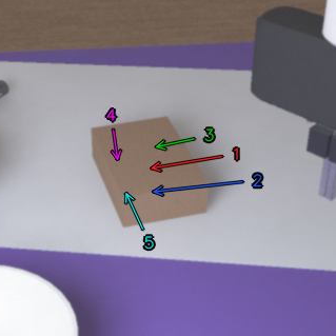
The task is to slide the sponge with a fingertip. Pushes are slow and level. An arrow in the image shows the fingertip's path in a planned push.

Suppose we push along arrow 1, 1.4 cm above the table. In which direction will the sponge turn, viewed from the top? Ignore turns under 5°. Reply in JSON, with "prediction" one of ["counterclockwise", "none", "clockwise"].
{"prediction": "none"}
